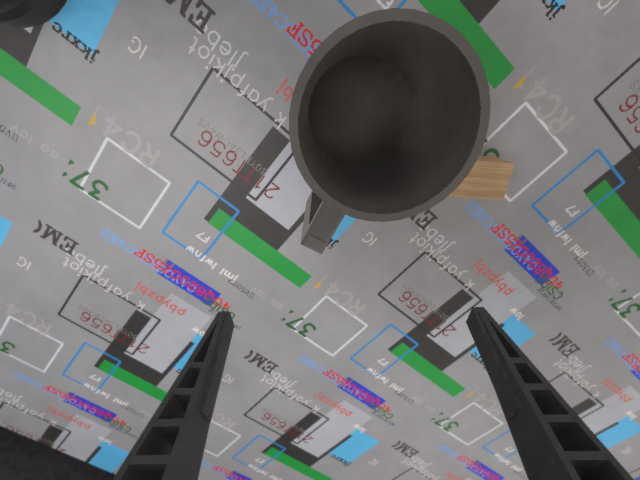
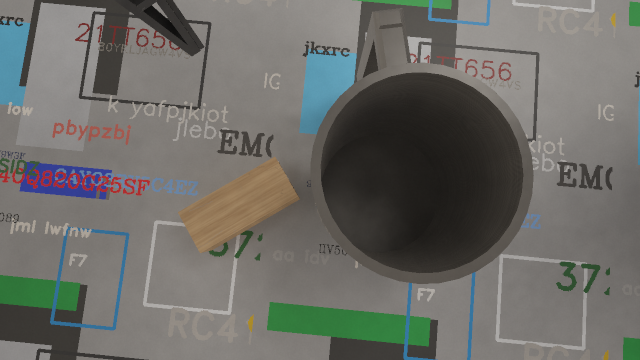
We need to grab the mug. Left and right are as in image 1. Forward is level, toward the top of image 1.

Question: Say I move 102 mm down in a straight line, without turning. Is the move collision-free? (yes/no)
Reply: yes
